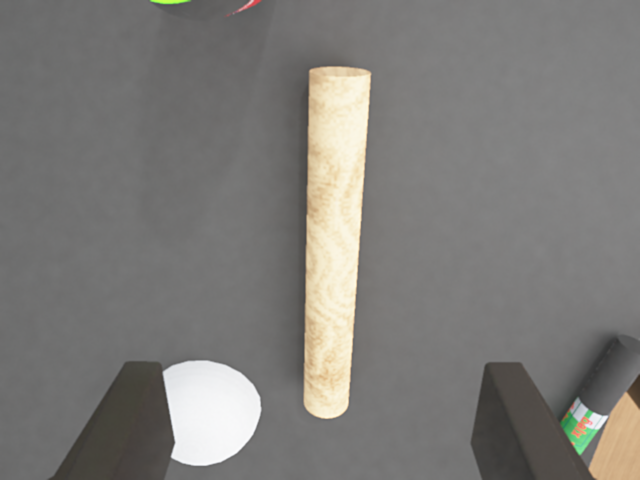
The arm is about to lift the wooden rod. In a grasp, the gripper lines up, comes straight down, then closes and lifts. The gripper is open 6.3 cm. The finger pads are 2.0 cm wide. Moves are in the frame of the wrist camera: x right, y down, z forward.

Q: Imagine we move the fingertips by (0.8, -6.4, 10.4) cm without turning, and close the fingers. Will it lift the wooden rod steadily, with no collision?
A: Yes.
